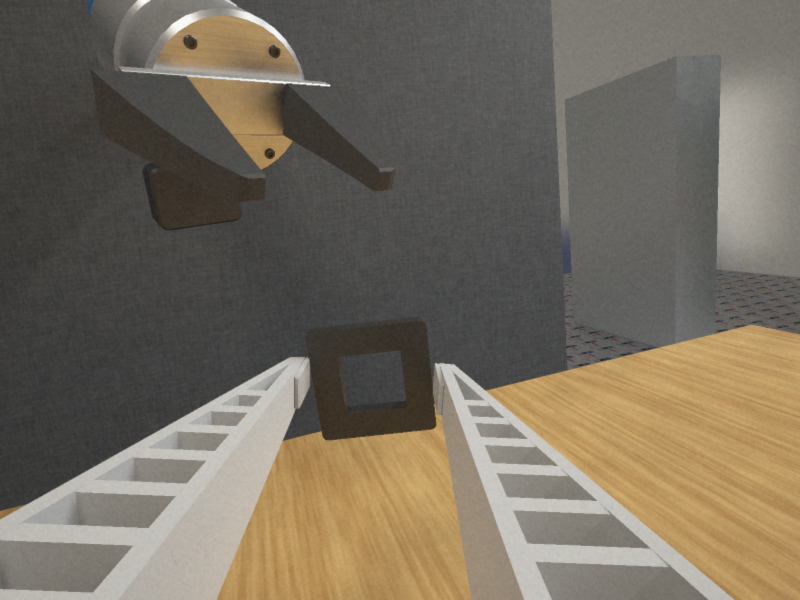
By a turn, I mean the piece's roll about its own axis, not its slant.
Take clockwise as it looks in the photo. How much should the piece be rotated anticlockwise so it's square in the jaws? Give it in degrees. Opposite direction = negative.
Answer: -9

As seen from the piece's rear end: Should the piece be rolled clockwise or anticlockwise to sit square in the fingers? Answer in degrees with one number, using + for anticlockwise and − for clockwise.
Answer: -9
